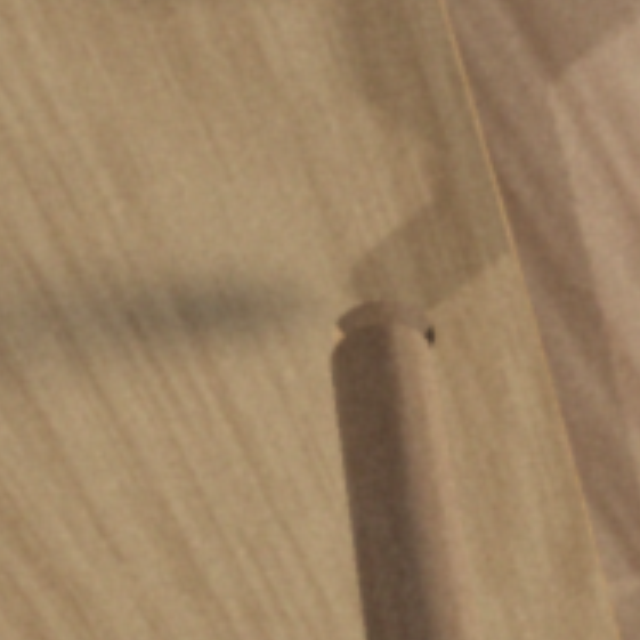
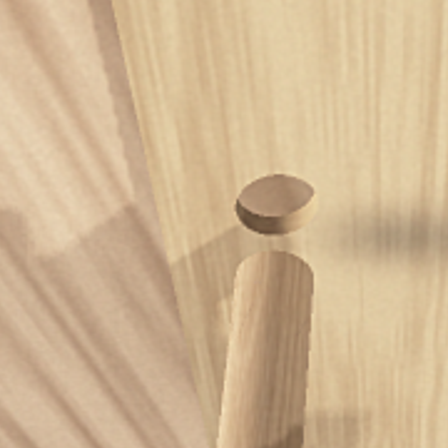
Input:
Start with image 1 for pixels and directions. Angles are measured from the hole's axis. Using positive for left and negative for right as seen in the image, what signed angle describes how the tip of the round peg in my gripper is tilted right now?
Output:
6°
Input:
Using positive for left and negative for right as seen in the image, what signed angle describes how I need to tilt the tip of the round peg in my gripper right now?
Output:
-6°
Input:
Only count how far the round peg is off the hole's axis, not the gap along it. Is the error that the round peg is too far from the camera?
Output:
No
